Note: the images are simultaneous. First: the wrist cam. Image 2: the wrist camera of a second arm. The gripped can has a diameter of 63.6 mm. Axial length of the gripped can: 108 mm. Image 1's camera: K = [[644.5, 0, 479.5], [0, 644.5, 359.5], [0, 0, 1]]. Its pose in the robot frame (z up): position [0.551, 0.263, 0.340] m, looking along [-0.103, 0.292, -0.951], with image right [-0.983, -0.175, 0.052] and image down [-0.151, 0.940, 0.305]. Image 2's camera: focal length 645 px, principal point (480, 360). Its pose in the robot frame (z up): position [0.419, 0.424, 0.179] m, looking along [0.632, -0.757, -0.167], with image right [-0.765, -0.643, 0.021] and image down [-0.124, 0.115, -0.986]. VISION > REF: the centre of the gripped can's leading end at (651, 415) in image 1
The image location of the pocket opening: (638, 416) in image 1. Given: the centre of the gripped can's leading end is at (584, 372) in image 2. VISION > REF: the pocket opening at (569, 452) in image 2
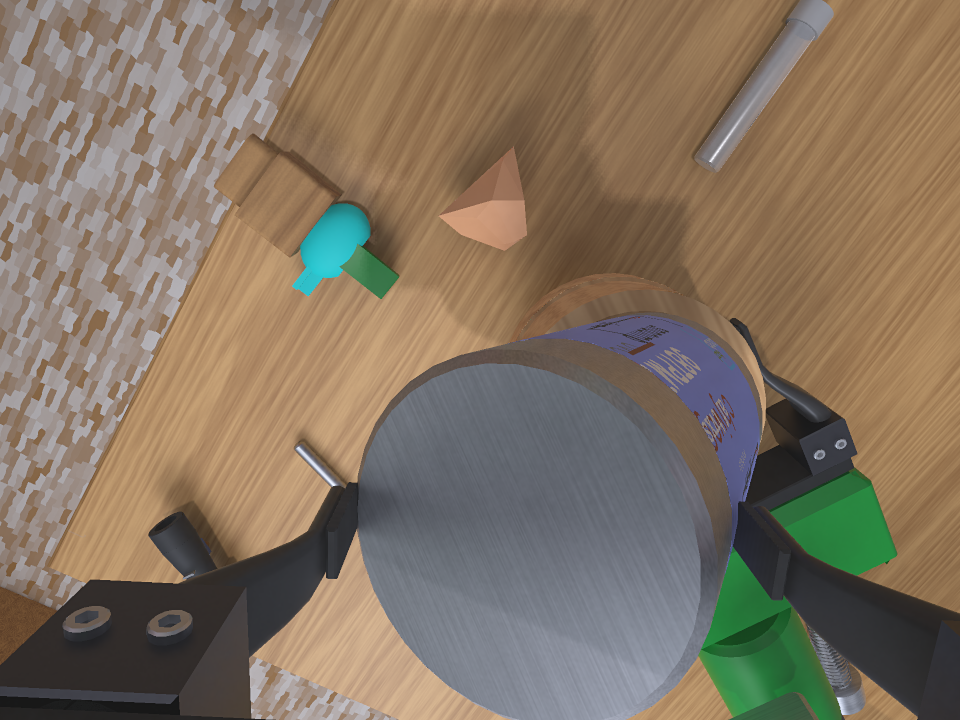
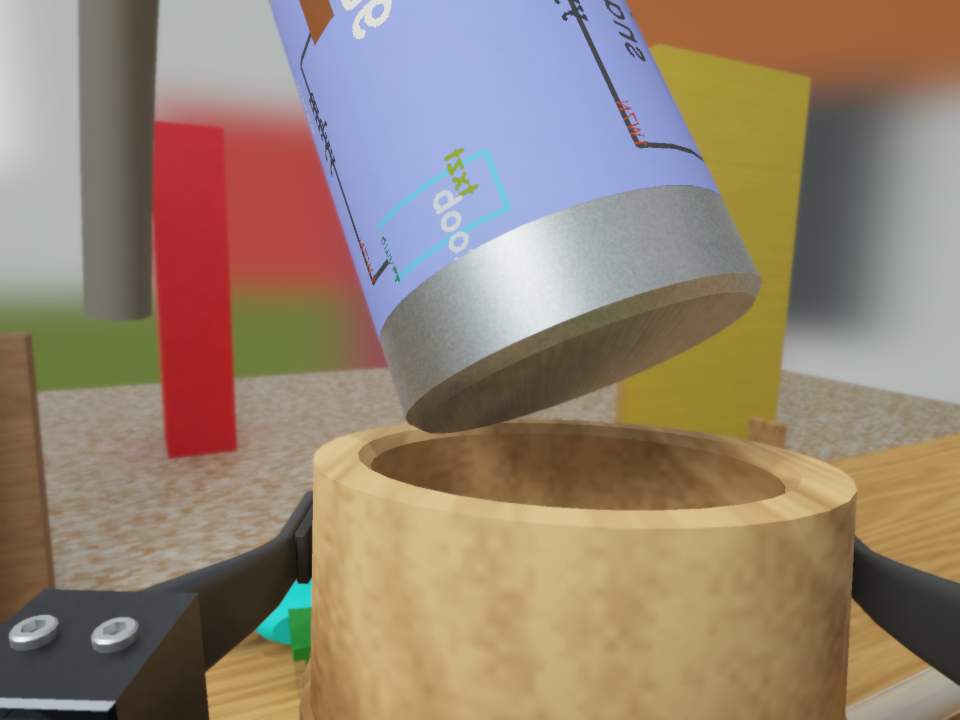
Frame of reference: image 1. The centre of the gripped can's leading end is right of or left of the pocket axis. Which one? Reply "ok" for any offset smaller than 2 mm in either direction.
ok
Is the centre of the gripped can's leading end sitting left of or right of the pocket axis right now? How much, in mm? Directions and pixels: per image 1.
0 mm
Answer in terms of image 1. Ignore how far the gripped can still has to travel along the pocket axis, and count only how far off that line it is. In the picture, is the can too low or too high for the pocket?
It's too high in the picture.
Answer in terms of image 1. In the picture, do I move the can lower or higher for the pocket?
Move it lower in the picture.
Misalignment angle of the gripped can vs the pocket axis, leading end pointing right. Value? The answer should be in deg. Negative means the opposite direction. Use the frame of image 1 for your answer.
+26.4
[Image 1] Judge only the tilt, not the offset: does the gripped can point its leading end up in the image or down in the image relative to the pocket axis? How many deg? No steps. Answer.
Down, 3.3°
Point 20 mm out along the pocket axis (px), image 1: (654, 435)
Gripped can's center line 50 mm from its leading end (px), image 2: (487, 132)
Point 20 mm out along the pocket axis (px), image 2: (573, 334)
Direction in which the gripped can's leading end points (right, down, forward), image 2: [0.33, 0.91, -0.23]
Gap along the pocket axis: 13 mm
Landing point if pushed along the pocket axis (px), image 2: (581, 449)
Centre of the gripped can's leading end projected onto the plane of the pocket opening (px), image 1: (640, 403)
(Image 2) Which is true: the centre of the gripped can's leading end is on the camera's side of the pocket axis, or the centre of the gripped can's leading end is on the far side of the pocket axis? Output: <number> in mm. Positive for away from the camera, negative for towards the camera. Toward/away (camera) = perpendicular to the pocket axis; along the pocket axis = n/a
+4
